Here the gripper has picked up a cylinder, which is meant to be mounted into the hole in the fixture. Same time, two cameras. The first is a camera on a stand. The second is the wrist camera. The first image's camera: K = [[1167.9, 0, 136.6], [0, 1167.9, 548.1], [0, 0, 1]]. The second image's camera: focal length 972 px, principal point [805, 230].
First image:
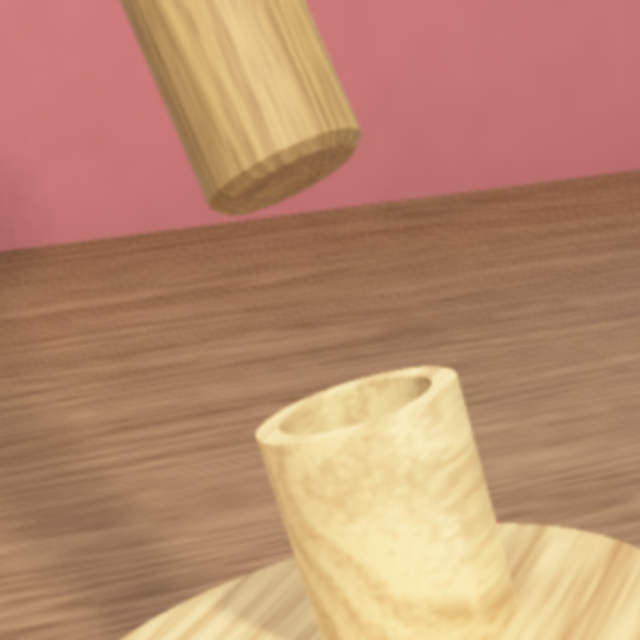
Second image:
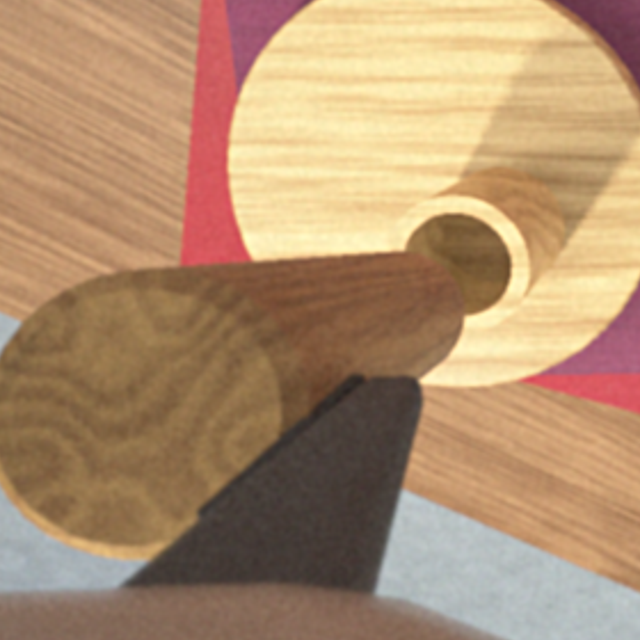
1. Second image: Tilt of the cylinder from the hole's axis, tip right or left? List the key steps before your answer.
Tip at [399, 314]
50 mm back along its center line: [345, 335]
If it were straight, that would be at [296, 400]
The difference has a component of 50.9 px right
At about 5.61 px/mm, that's 50.9 / 5.61 = 9.1 mm
Its tail end leans asin(9.1 / 50) = 10° that way, so its tip points left
Final answer: Left

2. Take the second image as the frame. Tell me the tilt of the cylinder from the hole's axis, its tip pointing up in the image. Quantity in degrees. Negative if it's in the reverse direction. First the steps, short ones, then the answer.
Tip at [399, 314]
50 mm back along its center line: [345, 335]
If it were straight, that would be at [296, 400]
The difference has a component of 60.0 px up in the image
At about 5.23 px/mm, that's 60.0 / 5.23 = 11.5 mm
Its tail end leans asin(11.5 / 50) = 13° that way, so its tip points down in the image
Final answer: -13

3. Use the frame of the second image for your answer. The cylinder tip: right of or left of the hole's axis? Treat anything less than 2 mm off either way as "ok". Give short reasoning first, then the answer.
Tip at [399, 314], hole at [457, 265]
Gap along the axis ≈ 42.8 mm
Pushed straight in, it lands at [457, 265]
Its miss has a component of 0.0 px right
Scale that way ≈ 3.69 px/mm
Offset = 0.0 / 3.69 = 0.0 mm
Final answer: ok

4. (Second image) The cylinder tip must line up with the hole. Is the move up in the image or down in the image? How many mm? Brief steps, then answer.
Tip at [399, 314], hole at [457, 265]
Gap along the axis ≈ 42.8 mm
Pushed straight in, it lands at [457, 265]
Its miss has a component of 0.3 px down in the image
Scale that way ≈ 3.53 px/mm
Offset = 0.3 / 3.53 = 0.1 mm
Final answer: 0.1 mm up
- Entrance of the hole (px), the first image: [354, 404]
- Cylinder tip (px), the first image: [288, 181]
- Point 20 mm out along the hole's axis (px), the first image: [324, 303]
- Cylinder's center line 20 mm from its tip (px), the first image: [244, 78]
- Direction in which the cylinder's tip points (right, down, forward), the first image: [0.40, 0.92, 0.01]
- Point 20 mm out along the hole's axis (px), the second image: [432, 285]
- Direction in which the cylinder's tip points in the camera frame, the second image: [-0.21, 0.01, 0.98]
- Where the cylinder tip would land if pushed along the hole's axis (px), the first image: [354, 404]

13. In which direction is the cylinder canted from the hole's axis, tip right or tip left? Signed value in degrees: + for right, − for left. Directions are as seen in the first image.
7

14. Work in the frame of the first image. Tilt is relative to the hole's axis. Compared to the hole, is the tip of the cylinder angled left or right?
Right.
